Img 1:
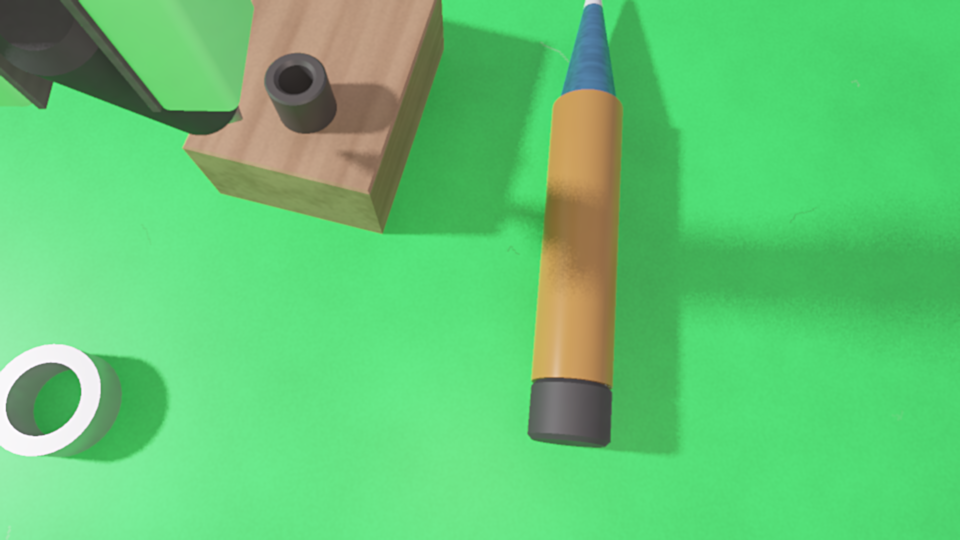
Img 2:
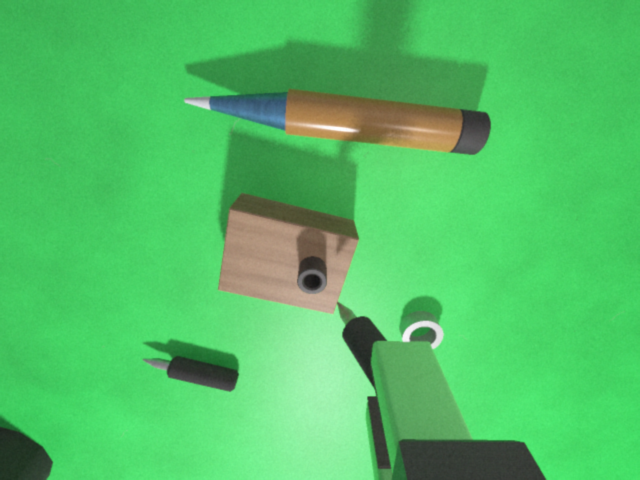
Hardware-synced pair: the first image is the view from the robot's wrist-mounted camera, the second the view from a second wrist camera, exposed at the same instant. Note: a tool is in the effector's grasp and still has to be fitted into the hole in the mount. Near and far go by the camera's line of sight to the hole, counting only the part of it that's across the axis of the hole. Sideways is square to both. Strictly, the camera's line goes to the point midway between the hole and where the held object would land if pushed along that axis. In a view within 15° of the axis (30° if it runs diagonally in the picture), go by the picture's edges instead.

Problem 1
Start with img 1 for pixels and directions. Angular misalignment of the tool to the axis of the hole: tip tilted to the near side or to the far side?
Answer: Far side

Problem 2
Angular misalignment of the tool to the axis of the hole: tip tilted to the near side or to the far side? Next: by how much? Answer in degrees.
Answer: Far side, 18 degrees

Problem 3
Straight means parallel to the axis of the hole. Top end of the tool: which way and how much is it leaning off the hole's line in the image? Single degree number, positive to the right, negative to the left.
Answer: -11°

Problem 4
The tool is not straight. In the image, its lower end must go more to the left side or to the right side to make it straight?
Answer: left

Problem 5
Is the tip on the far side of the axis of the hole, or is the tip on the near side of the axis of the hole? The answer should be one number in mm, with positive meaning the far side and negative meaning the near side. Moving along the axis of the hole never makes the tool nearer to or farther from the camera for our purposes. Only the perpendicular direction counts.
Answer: -5.3
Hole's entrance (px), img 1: [294, 77]
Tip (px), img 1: [240, 118]
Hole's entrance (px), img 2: [312, 282]
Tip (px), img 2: [337, 302]
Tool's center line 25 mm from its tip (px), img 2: [366, 343]
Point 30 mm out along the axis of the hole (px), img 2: [309, 332]
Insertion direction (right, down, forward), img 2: [0.00, -0.42, 0.91]
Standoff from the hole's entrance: 1.9 mm
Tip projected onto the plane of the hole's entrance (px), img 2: [337, 299]
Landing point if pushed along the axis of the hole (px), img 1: [244, 123]

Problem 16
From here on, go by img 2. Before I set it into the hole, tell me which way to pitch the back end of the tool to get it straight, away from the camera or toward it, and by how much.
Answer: Toward the camera by 2°
